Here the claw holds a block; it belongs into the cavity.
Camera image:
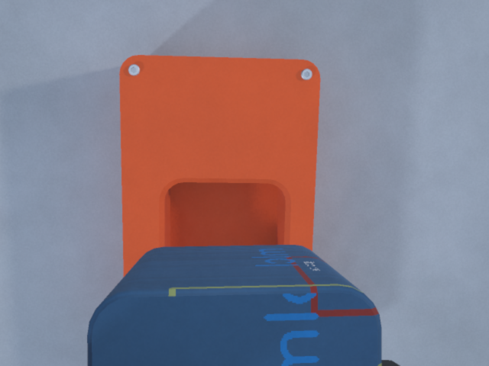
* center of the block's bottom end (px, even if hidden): (229, 337)
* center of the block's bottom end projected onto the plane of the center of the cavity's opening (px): (224, 246)

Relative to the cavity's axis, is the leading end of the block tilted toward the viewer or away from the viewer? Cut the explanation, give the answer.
away
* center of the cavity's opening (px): (224, 242)

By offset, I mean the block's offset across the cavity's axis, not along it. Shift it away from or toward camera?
Toward
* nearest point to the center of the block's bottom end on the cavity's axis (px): (229, 332)
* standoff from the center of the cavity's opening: 76 mm

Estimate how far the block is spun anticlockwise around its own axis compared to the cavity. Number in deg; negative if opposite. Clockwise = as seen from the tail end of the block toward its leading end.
1.2

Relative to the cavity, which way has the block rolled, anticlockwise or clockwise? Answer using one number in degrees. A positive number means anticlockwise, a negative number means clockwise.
1.2
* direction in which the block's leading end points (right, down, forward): [-0.06, -0.02, 1.00]
